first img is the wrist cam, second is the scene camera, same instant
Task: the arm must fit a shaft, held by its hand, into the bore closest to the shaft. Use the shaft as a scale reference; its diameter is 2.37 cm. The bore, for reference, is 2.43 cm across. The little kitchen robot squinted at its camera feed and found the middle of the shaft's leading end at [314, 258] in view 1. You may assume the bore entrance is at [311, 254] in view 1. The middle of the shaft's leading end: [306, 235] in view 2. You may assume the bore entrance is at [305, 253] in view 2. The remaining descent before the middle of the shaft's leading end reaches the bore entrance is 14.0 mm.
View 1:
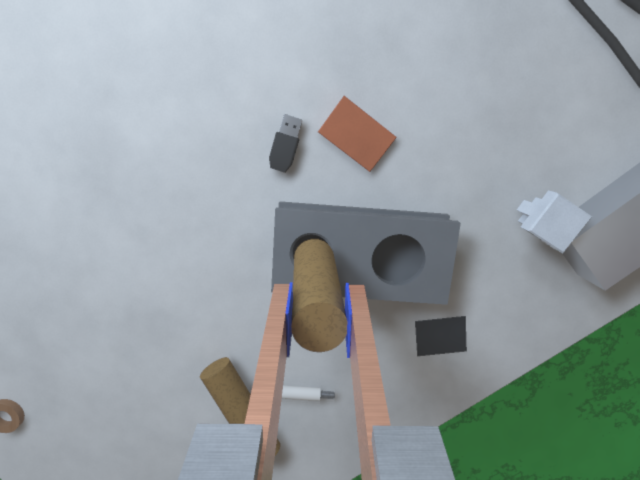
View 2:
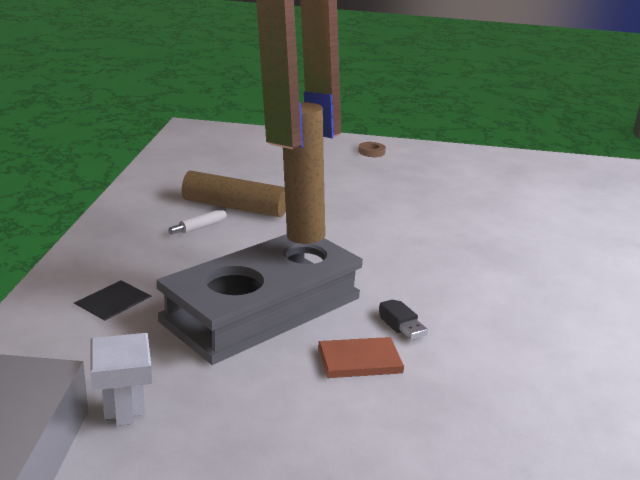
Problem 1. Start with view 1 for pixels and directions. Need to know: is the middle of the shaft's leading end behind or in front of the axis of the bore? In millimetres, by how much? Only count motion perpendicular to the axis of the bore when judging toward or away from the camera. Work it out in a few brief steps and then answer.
View 1: leading end at [314, 258], bore at [311, 254]
View 2: leading end at [306, 235], bore at [305, 253]
Let g be the gap along the axis, d the offset away from view 1's camera, and s the offset to the right in view 1
s ≈ 1.8 mm
In view 1 it looks 2.3 mm out along the axis: 0.29 g + 0.96 d - 0.01 s = 2.3
In view 2 it looks 11.1 mm out along the axis: 0.88 g + 0.34 d - 0.33 s = 11.1
Solving: g = 14.0 mm, d = -1.8 mm
Final answer: 1.8 mm in front
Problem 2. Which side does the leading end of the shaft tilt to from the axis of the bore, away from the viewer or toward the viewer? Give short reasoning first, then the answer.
If it were straight, the shaft would be seen about 17° from end-on
It's seen about 21° from end-on
Its tail end leans 21 - 17 = 4° away from the viewer, so its leading end points toward the viewer
Final answer: toward
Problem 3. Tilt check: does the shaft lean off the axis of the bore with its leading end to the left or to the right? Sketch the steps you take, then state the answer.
Leading end at [314, 258]
50 mm back along its center line: [317, 295]
If it were straight, that would be at [312, 288]
The difference has a component of 4.9 px to the right
At about 2.07 px/mm, that's 4.9 / 2.07 = 2.4 mm
Its tail end leans asin(2.4 / 50) = 3° that way, so its leading end points to the left
Final answer: left
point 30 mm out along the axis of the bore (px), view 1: [310, 269]
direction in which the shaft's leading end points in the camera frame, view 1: [-0.04, -0.32, 0.95]
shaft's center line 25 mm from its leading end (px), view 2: [304, 197]
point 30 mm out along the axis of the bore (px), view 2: [307, 209]
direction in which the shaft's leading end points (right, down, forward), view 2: [0.02, 0.90, 0.43]
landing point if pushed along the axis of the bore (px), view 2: [305, 255]
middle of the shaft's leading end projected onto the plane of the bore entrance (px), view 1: [314, 251]
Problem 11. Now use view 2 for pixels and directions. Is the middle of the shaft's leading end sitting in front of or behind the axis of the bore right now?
in front
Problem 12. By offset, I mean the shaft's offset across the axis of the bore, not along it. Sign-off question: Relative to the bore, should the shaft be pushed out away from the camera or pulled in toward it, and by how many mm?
Out away from the camera, 2.5 mm
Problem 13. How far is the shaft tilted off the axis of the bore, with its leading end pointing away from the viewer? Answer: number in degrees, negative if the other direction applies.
-1
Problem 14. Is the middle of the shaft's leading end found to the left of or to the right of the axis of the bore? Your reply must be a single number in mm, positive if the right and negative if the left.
-0.1
